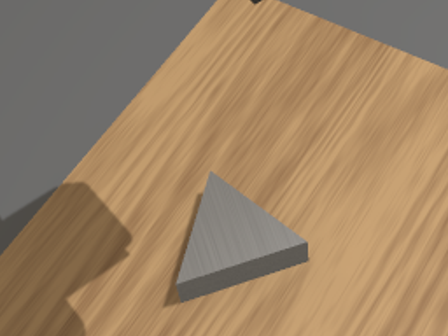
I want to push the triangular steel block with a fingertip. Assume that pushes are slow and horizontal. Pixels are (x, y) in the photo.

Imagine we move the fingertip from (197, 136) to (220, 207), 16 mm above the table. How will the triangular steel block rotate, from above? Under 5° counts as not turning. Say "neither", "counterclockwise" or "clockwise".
neither
